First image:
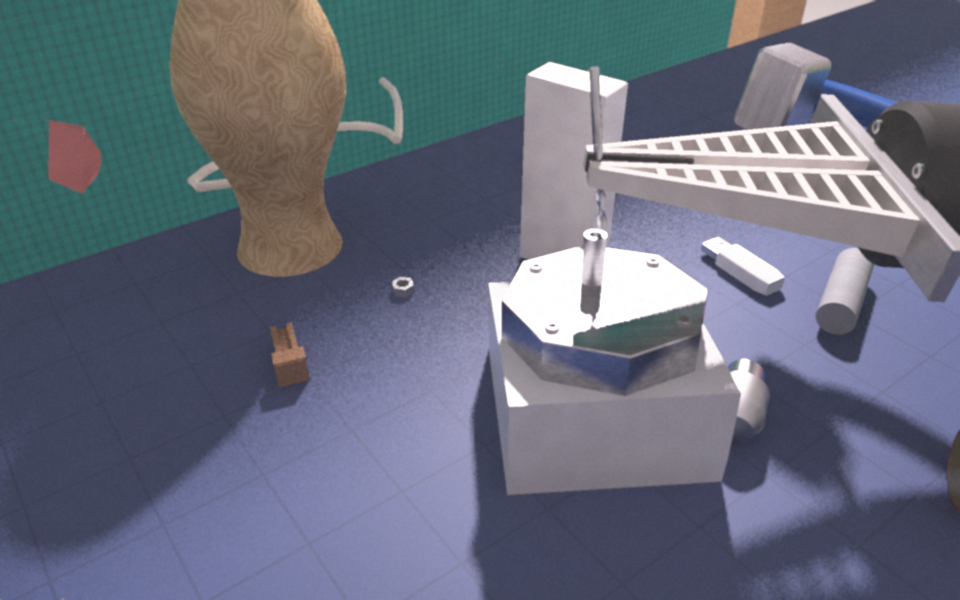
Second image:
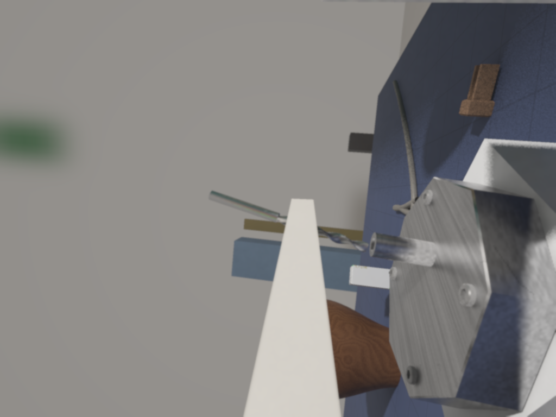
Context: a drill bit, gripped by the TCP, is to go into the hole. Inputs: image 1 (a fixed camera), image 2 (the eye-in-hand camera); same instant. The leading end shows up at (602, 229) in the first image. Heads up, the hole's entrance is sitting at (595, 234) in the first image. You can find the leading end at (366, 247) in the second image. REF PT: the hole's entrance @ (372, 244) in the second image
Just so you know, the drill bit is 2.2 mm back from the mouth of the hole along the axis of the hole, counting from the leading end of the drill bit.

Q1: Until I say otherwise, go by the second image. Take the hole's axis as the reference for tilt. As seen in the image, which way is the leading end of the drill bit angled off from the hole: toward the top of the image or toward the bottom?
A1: bottom
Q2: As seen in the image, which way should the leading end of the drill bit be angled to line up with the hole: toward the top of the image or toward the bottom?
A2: top
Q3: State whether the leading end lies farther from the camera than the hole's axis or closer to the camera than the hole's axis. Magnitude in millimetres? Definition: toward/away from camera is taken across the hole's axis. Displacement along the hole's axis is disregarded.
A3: 1.8 mm closer
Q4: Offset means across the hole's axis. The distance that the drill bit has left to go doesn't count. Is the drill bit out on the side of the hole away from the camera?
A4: No
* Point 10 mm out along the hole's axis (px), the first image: (597, 210)
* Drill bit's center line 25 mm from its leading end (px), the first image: (598, 163)
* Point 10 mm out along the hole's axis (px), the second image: (344, 239)
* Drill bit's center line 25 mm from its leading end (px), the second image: (298, 224)
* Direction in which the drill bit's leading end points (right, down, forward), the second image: [0.94, 0.32, -0.09]
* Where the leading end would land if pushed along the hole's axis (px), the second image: (373, 249)
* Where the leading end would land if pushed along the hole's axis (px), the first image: (601, 234)
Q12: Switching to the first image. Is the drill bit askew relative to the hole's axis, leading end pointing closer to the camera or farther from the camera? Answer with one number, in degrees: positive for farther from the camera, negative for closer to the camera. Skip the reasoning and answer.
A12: -6
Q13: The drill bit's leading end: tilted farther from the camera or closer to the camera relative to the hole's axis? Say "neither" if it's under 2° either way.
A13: Closer
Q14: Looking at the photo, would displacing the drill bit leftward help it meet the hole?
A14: Yes
